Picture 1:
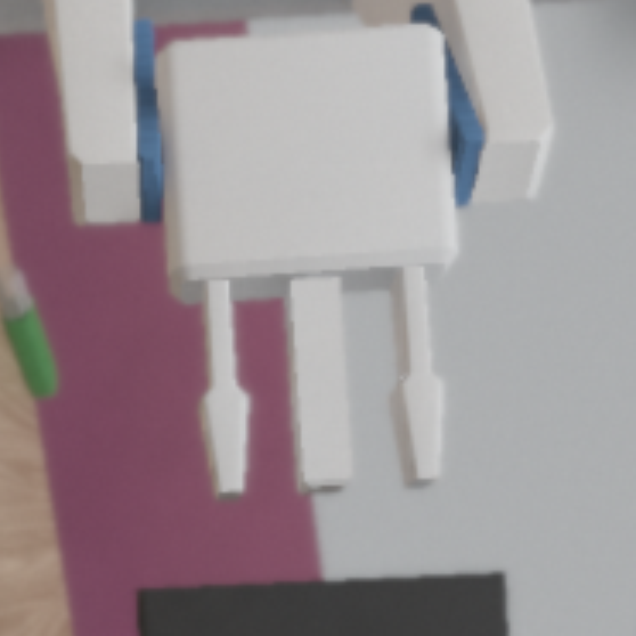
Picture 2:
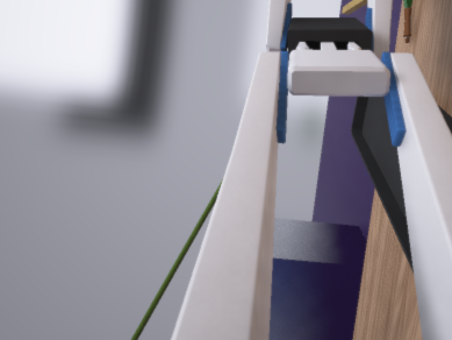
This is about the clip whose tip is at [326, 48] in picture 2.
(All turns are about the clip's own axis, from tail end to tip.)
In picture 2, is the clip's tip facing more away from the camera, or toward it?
Away
